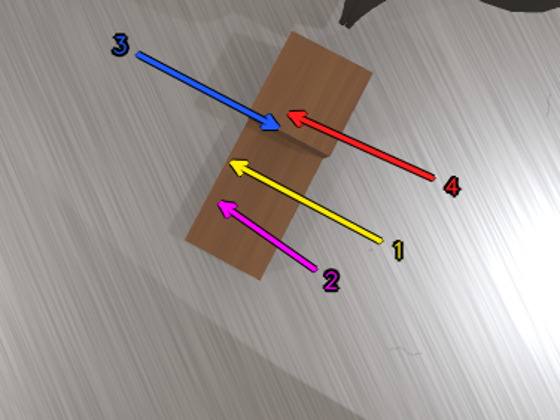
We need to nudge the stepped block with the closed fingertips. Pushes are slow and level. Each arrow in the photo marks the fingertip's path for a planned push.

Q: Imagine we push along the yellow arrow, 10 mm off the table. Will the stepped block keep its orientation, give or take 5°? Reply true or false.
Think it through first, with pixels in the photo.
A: The push goes from (380, 240) to (232, 162).
In the photo, it goes mostly left.
The center of mass is at (287, 135).
The push's line passes below the center of mass.
Pushing left, below the center of mass, turns it clockwise.
Answer: false
